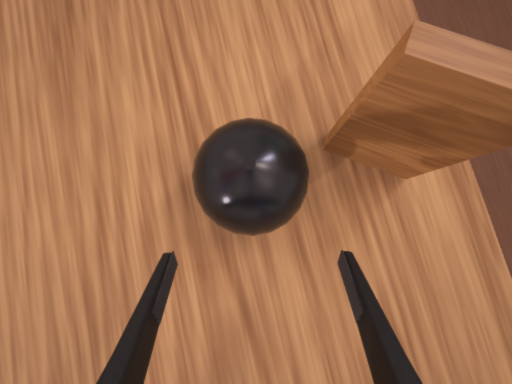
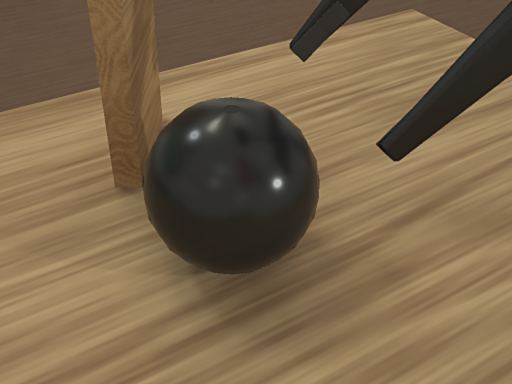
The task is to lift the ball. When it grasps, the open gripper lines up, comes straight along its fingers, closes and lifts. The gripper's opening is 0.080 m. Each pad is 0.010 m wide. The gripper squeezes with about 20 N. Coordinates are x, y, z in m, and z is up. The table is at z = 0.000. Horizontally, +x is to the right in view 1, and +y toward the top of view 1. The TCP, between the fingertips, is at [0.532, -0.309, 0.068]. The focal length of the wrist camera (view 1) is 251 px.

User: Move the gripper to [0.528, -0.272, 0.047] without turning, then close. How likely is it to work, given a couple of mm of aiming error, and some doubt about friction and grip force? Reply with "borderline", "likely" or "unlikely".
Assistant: likely
